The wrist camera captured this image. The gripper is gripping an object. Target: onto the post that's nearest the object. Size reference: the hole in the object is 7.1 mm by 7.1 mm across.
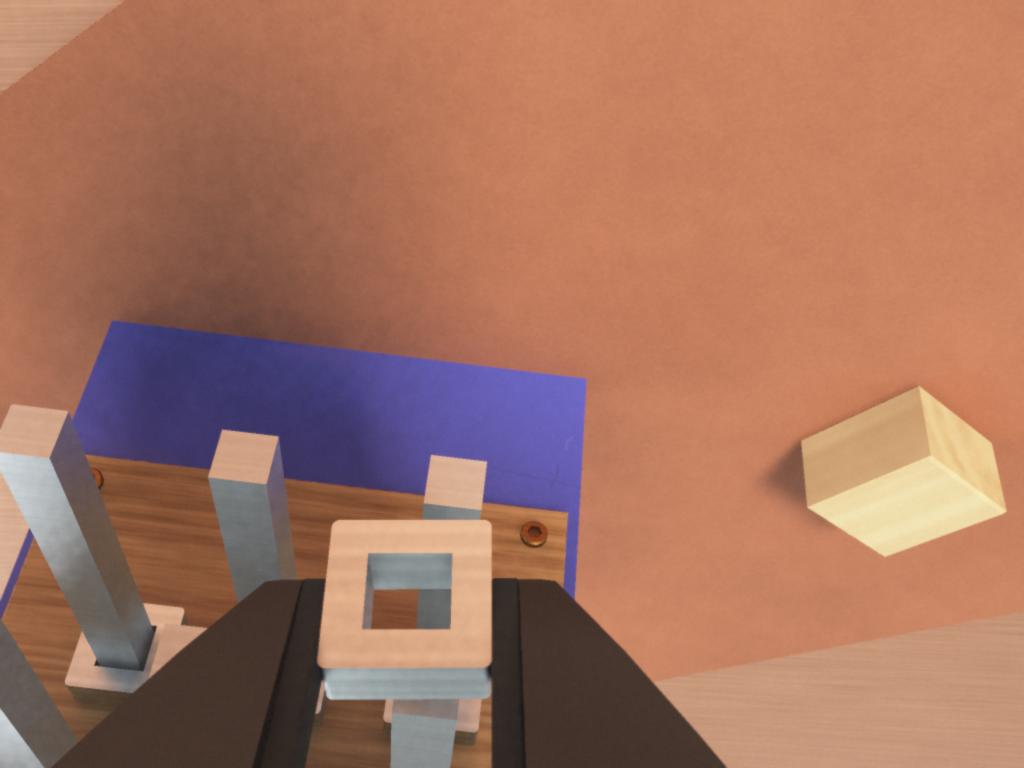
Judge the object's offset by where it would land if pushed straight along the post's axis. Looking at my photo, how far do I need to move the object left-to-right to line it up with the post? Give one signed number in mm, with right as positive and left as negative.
+1.8 mm

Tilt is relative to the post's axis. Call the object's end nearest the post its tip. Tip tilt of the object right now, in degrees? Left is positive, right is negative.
-4°

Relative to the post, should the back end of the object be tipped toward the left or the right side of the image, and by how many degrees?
Toward the right side, 4 degrees

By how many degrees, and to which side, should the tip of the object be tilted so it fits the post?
4° to the left

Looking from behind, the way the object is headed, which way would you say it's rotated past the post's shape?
Counterclockwise.

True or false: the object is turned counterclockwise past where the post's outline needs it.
True

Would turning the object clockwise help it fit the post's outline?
Yes.

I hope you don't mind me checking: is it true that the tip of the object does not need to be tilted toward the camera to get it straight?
Yes

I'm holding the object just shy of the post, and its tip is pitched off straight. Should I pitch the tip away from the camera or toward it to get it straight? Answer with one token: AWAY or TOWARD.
AWAY
